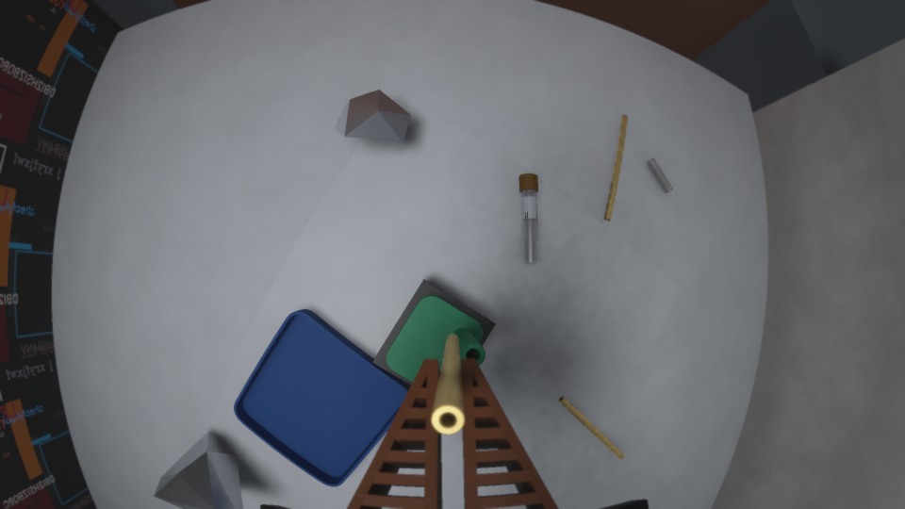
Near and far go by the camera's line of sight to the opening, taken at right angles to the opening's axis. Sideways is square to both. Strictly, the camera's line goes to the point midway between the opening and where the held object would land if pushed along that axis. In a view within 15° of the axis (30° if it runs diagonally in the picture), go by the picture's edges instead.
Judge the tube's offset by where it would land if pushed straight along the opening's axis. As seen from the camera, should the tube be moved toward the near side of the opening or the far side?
far
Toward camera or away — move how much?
14 mm away from the camera.
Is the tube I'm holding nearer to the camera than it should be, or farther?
It's nearer than it should be.
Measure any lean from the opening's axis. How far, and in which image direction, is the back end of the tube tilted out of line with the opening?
3° to the left
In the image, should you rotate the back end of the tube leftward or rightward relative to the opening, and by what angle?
Rightward, 3°
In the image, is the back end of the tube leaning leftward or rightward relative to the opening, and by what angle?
Leftward, 3°
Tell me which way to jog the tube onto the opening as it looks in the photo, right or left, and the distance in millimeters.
Right, 6 millimeters
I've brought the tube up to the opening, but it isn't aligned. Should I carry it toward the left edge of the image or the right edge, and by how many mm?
The right edge, 6 mm
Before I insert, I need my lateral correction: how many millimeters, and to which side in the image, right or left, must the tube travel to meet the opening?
6 mm, right
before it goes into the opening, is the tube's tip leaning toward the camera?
no
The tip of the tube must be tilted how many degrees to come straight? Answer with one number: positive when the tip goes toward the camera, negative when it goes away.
+6°
